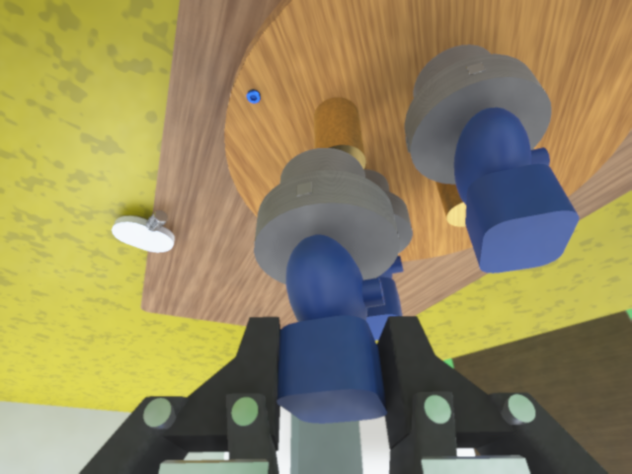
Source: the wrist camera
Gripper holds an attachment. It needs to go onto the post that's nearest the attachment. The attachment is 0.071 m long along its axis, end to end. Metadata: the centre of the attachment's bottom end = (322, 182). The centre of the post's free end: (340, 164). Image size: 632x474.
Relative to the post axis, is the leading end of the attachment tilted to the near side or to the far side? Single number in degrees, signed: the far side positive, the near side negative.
+4.1

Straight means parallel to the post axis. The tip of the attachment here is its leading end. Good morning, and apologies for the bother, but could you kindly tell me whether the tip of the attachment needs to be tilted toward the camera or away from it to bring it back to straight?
Toward

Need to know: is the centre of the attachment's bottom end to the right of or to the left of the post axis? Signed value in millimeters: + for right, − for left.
-6

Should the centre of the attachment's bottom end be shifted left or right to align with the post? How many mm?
Right, 6 mm

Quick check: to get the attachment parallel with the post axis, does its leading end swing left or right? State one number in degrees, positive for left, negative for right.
-0.5

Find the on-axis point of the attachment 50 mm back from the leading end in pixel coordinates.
(330, 318)

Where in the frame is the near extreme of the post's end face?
(339, 144)

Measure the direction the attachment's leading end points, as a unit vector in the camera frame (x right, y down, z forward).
[-0.01, -0.77, 0.64]

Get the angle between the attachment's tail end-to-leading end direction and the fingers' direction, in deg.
0.0°

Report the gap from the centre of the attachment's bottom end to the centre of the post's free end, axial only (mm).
8 mm

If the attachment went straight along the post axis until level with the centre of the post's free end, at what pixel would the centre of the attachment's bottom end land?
(321, 165)

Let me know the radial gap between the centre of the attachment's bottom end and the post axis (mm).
6 mm

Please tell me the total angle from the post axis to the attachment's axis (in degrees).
4.1°
